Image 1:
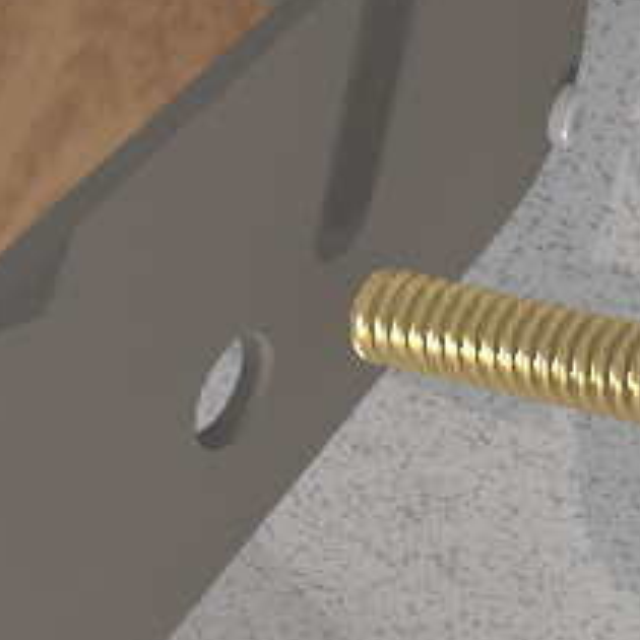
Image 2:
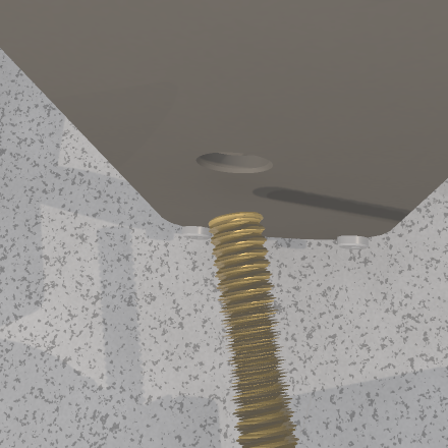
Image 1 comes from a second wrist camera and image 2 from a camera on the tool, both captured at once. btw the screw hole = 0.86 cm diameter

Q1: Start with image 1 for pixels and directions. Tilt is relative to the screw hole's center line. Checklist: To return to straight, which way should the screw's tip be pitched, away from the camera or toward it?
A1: The tip should be pitched 10.4° toward the camera.

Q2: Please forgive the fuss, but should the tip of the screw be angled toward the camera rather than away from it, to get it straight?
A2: Yes

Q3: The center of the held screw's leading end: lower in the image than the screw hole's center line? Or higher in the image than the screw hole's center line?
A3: higher

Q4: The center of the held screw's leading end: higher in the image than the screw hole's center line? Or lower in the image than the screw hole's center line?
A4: higher

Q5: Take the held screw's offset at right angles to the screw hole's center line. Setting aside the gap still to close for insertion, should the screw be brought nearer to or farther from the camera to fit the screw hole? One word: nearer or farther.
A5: nearer

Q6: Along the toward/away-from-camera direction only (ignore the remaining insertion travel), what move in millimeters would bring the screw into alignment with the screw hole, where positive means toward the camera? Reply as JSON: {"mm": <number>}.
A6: {"mm": 7.4}
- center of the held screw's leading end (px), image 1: (377, 313)
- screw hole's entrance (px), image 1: (235, 391)
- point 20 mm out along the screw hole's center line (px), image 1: (475, 481)
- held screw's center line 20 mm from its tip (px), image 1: (599, 364)
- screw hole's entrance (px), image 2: (234, 163)
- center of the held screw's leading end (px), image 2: (235, 218)
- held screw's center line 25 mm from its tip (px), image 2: (263, 409)
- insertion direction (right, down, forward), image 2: [0.08, -0.95, 0.29]
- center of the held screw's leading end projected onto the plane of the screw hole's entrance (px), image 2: (237, 185)
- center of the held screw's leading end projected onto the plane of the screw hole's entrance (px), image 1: (324, 294)

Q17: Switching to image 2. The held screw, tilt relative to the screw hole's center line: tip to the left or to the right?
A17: left

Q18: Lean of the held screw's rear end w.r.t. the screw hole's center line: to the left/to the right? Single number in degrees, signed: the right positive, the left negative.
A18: 11.9
